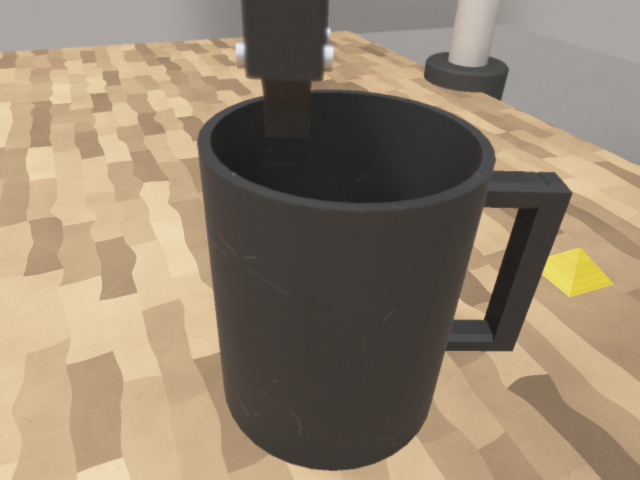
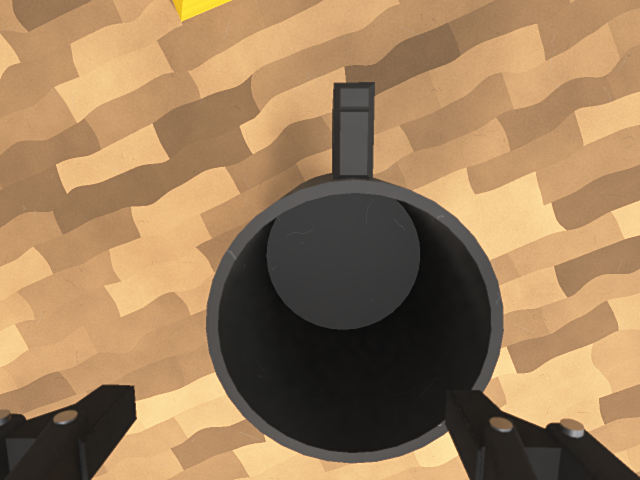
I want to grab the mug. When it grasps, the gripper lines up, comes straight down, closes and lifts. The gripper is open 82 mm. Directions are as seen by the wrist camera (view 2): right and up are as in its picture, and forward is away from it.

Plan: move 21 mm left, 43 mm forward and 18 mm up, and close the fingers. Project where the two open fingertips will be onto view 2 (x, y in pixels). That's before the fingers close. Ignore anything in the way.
(127, 308) and (353, 310)

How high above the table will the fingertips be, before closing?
71 mm

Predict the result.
It's held firmly, and lifts cleanly.

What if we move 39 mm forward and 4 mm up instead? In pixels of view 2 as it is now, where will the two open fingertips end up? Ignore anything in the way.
(181, 351) and (414, 354)

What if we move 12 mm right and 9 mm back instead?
(170, 415) and (507, 421)
